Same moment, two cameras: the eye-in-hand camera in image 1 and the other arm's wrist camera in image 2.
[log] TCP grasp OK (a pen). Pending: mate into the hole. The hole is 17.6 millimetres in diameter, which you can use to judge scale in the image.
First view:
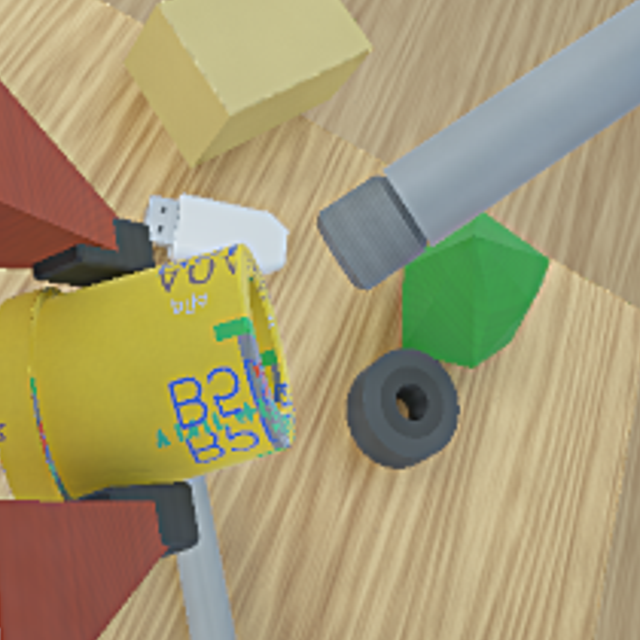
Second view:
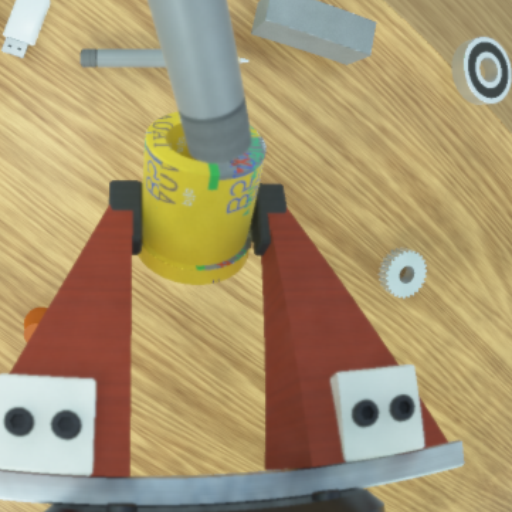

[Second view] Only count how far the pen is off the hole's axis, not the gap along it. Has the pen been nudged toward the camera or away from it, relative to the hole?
Toward it

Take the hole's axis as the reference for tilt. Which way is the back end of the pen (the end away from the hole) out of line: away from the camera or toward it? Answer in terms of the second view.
Toward it

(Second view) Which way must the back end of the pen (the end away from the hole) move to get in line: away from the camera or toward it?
Away from the camera

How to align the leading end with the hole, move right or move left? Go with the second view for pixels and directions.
Left

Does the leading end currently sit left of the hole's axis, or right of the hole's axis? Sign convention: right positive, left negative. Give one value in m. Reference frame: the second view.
0.0029

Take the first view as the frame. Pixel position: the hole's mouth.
(268, 342)

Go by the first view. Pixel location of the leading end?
(336, 256)

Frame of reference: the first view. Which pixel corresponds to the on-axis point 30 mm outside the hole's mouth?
(487, 277)

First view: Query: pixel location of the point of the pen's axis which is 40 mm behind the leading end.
(618, 65)

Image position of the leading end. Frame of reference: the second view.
(220, 146)

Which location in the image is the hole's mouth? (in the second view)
(206, 138)

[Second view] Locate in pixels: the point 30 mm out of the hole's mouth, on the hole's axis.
(221, 5)

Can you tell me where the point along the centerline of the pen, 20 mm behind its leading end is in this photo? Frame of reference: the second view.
(196, 39)

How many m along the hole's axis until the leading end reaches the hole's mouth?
0.0130 m

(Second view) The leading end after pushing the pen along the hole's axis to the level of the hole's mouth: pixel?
(211, 207)

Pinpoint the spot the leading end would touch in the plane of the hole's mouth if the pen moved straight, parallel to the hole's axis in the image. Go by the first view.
(225, 288)
